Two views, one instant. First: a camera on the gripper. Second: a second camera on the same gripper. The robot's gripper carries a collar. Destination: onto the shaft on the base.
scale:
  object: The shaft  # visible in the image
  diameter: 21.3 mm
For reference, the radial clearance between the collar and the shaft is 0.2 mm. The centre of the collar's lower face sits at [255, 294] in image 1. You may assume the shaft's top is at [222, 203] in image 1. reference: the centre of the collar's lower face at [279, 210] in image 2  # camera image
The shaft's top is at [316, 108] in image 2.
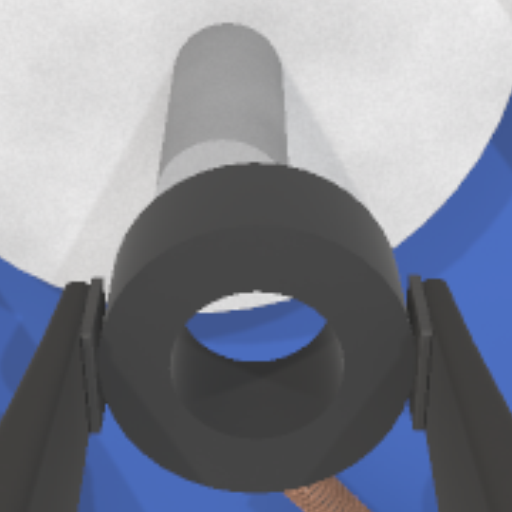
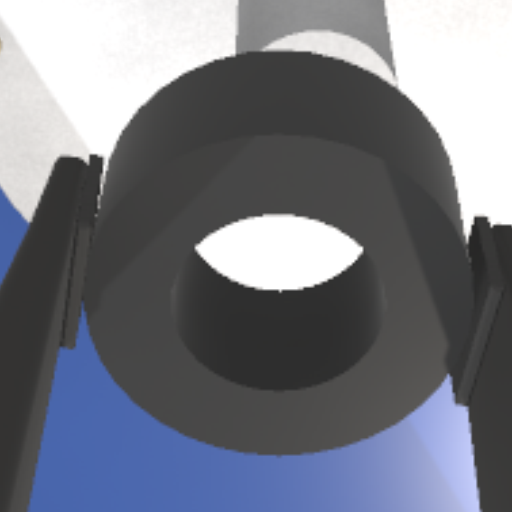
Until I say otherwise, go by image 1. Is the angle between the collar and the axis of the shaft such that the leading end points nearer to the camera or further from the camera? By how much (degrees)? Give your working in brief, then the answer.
If it were straight, the collar would be seen about 30° from end-on
It's seen about 29° from end-on
Its rear end leans 30 - 29 = 1° nearer to the camera, so its leading end points further from the camera
Final answer: further, 1°
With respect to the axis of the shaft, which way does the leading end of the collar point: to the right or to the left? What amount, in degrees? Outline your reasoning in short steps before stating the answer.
Leading end at [255, 294]
10 mm back along its center line: [256, 332]
If it were straight, that would be at [255, 333]
The difference has a component of 0.6 px to the right
At about 7.64 px/mm, that's 0.6 / 7.64 = 0.1 mm
Its rear end leans asin(0.1 / 10) = 1° that way, so its leading end points to the left
Final answer: left, 1°
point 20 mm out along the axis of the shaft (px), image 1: [220, 264]
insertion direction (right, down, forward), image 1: [0.00, -0.54, 0.84]
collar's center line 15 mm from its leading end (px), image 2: [278, 285]
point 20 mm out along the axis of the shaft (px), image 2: [320, 185]
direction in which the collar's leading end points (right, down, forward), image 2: [0.01, -0.55, 0.83]
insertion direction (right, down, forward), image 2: [0.00, -0.54, 0.84]
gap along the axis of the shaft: 27.9 mm
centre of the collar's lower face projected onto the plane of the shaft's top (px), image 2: [278, 99]
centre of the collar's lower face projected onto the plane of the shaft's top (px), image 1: [254, 205]
